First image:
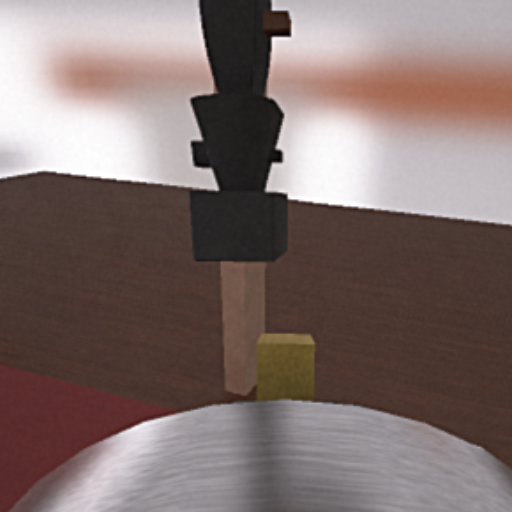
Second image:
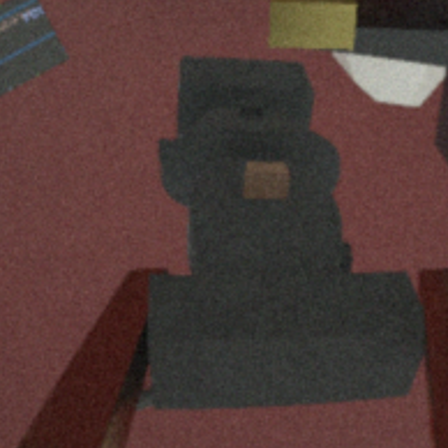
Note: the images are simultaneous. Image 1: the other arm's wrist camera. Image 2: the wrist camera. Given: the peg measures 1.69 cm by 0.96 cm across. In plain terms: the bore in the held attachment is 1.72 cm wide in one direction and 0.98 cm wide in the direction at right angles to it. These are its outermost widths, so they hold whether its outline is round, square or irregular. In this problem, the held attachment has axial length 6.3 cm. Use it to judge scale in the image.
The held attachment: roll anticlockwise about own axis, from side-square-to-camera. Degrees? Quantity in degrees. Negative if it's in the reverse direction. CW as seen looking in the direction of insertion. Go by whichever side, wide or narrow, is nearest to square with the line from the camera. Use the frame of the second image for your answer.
-13
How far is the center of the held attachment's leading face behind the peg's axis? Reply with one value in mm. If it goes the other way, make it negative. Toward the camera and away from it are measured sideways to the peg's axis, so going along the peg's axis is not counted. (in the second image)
9
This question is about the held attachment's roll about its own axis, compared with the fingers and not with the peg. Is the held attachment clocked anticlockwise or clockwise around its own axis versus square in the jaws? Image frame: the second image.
clockwise
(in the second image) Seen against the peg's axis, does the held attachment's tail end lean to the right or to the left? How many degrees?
right, 8 deg
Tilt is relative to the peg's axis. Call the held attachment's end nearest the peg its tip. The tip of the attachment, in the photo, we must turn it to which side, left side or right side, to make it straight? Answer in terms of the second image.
right
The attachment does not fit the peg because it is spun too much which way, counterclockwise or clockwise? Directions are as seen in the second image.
clockwise
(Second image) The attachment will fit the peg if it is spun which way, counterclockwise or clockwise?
counterclockwise
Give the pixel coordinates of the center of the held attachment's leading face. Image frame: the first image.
(244, 255)
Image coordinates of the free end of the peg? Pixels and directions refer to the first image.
(285, 338)
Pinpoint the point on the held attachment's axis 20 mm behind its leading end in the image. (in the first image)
(241, 142)
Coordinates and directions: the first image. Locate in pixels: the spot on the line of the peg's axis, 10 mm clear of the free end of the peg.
(286, 281)
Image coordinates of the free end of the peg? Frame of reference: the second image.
(312, 25)
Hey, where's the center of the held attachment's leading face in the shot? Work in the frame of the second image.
(239, 95)
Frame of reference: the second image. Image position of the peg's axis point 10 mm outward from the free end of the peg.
(313, 44)
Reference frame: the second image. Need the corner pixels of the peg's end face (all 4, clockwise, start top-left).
(270, 2), (356, 4), (353, 49), (269, 47)
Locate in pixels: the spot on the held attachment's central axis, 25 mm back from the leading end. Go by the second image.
(251, 171)
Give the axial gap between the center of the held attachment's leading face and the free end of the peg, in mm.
15 mm
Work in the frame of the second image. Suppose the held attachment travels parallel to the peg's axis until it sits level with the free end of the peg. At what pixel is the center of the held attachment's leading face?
(244, 62)
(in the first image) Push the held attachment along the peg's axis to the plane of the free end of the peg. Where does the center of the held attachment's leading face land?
(245, 331)
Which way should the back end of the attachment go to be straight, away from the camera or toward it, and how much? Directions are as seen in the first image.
Away from the camera, 8 degrees.
